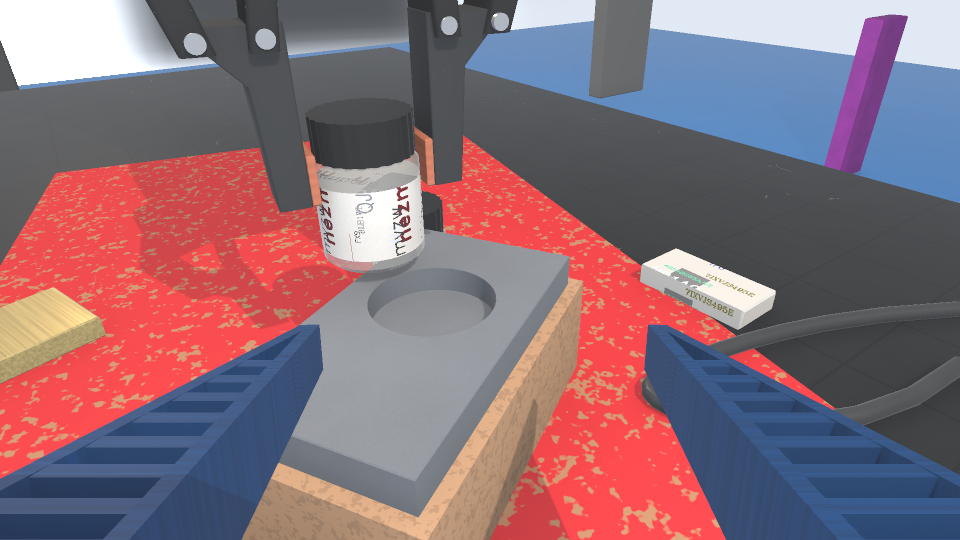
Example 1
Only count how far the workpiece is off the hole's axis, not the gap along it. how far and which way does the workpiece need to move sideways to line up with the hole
15.5 mm right

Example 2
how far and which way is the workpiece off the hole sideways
15.5 mm left

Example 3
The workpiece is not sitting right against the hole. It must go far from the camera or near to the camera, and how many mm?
Near to the camera, by 23.8 mm.
